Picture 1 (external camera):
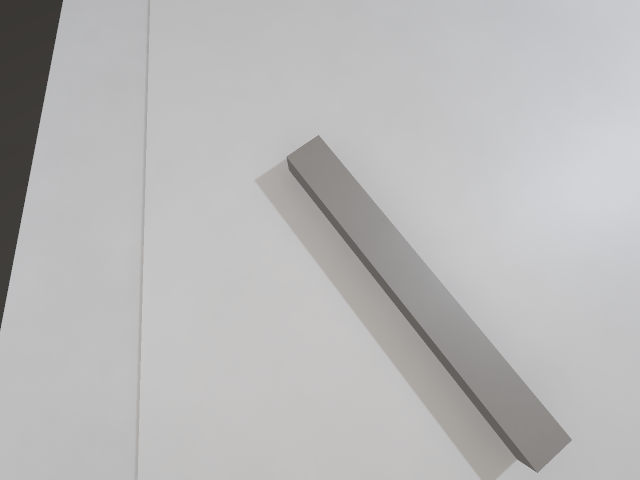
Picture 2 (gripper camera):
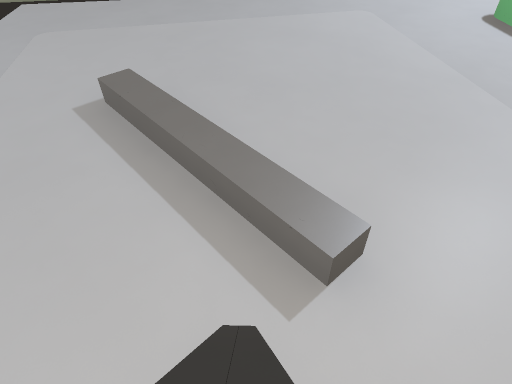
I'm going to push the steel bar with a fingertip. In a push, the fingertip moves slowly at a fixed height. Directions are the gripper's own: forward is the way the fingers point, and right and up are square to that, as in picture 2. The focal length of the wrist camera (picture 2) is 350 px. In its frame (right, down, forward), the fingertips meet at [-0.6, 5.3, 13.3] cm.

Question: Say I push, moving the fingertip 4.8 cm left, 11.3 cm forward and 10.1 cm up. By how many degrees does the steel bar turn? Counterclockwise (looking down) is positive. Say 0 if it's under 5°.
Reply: 0

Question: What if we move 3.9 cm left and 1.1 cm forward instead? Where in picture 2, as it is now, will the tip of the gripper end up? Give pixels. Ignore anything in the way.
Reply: [147, 317]

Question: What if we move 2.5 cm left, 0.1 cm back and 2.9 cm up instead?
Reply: [174, 254]

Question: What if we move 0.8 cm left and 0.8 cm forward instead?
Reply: [220, 321]

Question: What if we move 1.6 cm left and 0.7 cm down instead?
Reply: [197, 348]
